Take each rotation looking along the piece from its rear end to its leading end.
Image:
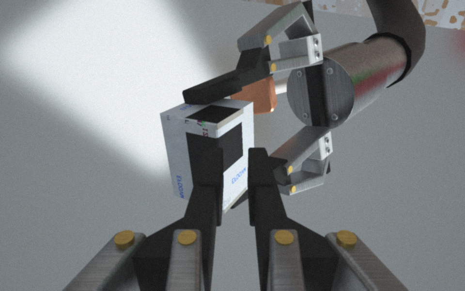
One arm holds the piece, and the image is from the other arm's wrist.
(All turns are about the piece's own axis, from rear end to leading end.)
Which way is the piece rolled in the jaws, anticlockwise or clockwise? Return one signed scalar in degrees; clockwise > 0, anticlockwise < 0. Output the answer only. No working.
-11
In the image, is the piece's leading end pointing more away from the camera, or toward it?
Toward
